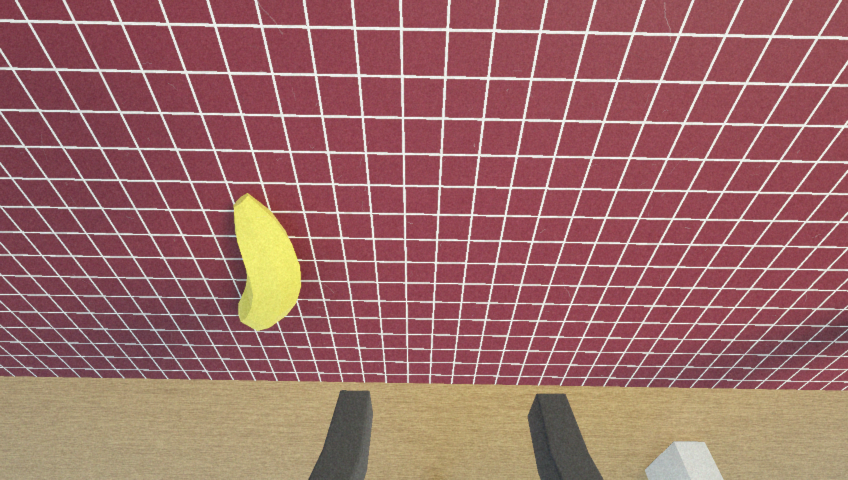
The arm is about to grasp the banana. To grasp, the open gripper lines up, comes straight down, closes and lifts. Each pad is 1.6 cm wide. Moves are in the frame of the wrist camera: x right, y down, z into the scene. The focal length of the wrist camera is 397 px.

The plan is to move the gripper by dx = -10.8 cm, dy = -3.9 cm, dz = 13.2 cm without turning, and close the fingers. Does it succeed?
Yes.

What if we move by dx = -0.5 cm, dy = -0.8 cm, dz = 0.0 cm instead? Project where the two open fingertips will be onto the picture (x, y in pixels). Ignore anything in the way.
[354, 378] and [514, 380]

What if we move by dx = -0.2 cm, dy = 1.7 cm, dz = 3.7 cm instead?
[379, 406] and [503, 408]
